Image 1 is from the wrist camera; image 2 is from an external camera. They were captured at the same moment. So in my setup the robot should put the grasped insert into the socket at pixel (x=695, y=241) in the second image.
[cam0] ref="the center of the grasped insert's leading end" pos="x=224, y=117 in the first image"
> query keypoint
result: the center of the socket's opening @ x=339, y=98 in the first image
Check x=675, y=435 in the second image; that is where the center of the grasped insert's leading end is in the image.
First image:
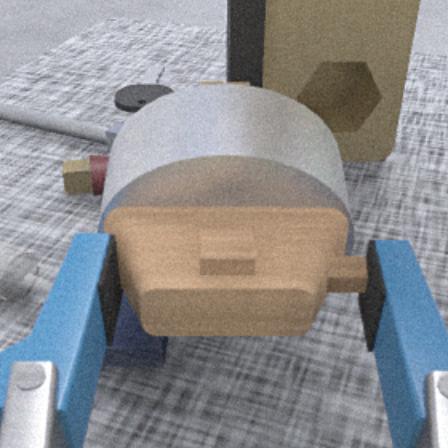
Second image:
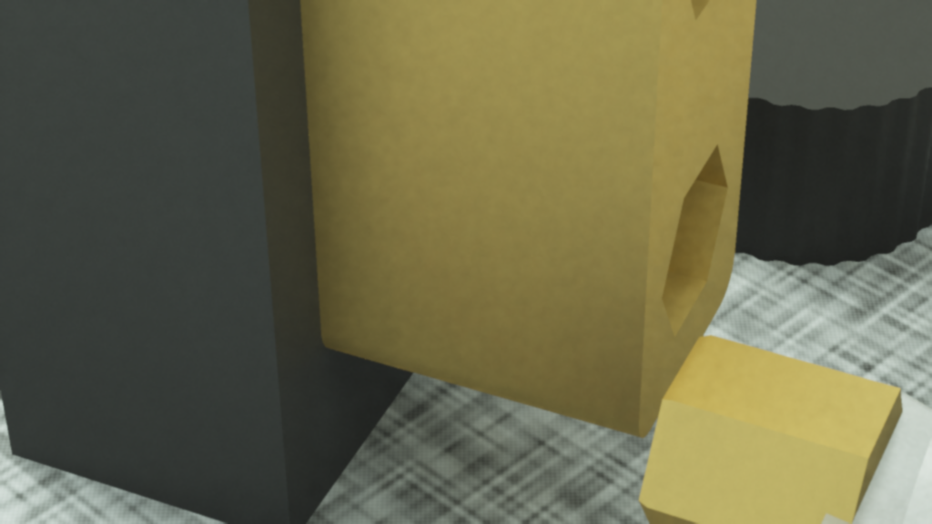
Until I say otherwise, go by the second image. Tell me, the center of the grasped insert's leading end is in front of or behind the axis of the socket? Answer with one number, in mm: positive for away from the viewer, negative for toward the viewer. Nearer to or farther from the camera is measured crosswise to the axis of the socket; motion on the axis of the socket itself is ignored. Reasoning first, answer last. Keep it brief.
The second image: tip at x=675, y=435, socket at x=695, y=241
The first image: tip at x=224, y=117, socket at x=339, y=98
Let g be the gap along the axis, d the offset away from the second image's camera, and s the offset downward in the second image
s ≈ 24.1 mm
In the second image it looks 3.4 mm out along the axis: 0.97 g + 0.23 d - 0.01 s = 3.4
In the first image it looks -9.1 mm out along the axis: 0.42 g + 0.84 d + 0.34 s = -9.1
Solving: g = 9.8 mm, d = -25.5 mm
Answer: -25.5
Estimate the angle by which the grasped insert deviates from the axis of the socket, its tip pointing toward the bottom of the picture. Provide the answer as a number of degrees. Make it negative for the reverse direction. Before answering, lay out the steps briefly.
Tip at x=675, y=435
20 mm back along its center line: x=838, y=484
If it were straight, that would be at x=839, y=481
The difference has a component of 2.4 px toward the bottom of the picture
At about 8.63 px/mm, that's 2.4 / 8.63 = 0.3 mm
Its tail end leans asin(0.3 / 20) = 1° that way, so its tip points toward the top of the picture
Answer: -1
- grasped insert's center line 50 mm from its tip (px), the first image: x=225, y=209
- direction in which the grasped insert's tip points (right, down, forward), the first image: [-0.01, -0.59, 0.80]
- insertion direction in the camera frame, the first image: [-0.03, -0.59, 0.81]
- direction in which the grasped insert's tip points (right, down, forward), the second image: [-0.91, -0.26, 0.33]
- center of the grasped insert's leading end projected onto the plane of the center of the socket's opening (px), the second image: x=599, y=413
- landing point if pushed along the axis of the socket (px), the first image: x=224, y=104
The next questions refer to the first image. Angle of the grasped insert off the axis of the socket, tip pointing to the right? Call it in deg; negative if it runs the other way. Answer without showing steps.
1
